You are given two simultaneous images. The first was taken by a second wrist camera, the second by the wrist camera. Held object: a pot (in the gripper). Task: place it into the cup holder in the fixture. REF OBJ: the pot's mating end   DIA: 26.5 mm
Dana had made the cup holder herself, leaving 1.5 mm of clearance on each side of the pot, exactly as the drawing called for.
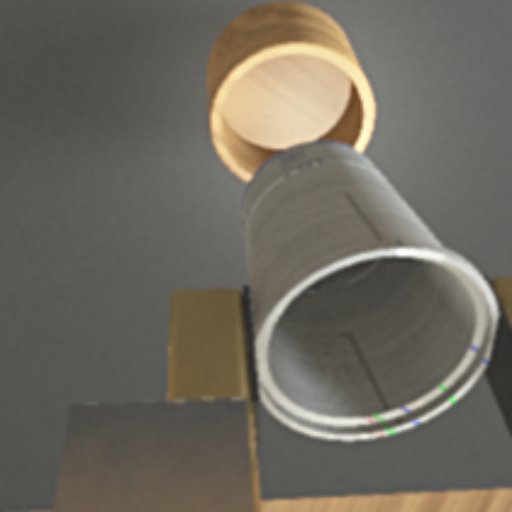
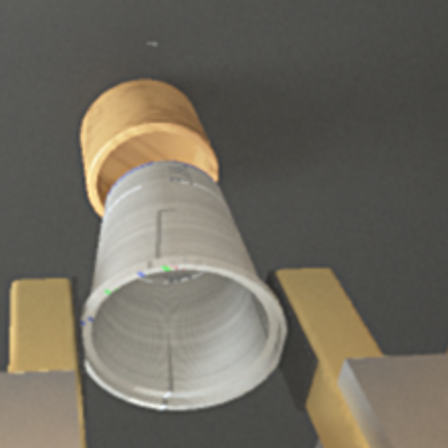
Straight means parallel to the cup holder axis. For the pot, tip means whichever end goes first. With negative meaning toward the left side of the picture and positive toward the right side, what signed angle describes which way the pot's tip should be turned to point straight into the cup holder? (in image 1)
+6°
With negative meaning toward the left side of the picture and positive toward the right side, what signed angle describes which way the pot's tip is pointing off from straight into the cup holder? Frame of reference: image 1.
-6°
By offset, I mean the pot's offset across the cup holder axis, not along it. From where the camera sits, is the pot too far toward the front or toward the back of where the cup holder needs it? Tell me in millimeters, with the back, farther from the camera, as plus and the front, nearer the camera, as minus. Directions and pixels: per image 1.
+6.4 mm
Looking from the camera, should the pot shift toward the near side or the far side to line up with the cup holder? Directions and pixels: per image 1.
Near side
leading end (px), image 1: [311, 204]
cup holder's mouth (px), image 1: [292, 122]
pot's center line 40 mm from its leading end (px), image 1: [375, 350]
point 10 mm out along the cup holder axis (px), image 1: [297, 145]
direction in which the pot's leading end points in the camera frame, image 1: [-0.13, -0.54, 0.83]
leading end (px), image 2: [163, 211]
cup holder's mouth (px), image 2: [153, 182]
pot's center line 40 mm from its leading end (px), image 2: [179, 342]
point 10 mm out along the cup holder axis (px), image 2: [159, 204]
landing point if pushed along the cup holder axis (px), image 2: [149, 161]
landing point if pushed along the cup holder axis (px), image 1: [298, 148]
